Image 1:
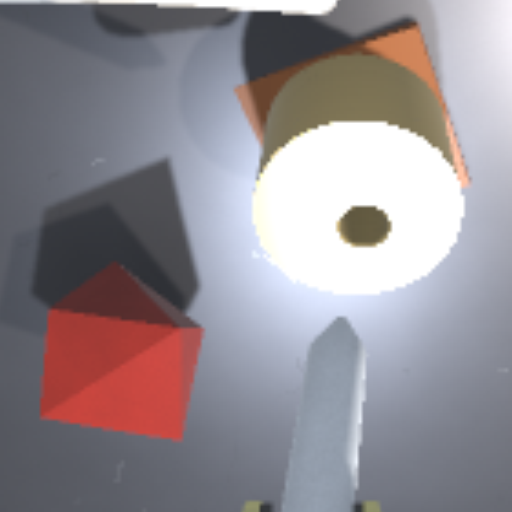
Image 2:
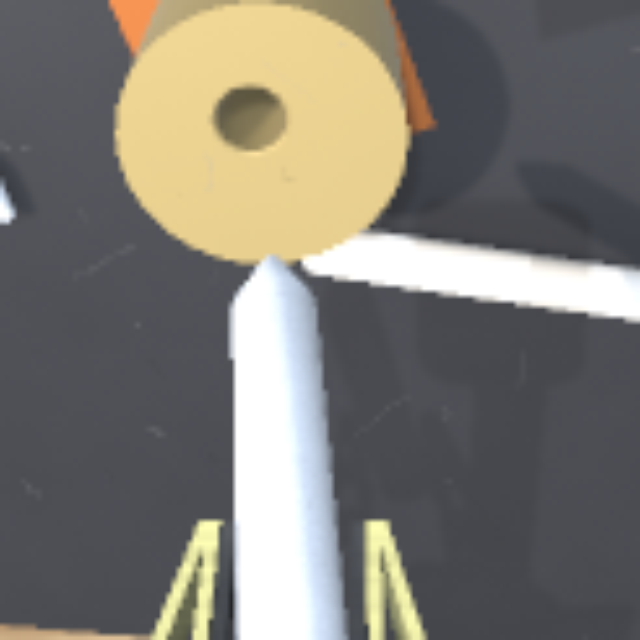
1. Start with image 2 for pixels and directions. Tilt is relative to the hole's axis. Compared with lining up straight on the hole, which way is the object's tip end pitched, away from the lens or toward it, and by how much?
Toward the lens, 4.2°
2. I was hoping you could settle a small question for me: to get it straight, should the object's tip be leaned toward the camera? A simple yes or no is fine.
No
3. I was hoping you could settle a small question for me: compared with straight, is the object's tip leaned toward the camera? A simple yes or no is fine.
Yes
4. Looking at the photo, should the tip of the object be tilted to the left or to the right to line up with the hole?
To the right.
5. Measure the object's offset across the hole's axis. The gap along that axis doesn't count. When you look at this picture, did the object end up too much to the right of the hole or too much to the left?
right
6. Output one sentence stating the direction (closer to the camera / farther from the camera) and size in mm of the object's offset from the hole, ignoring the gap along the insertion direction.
The object is 3.4 mm farther from the camera.
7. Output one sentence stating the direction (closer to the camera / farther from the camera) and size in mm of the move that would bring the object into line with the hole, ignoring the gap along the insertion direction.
Move it 3.4 mm closer to the camera.
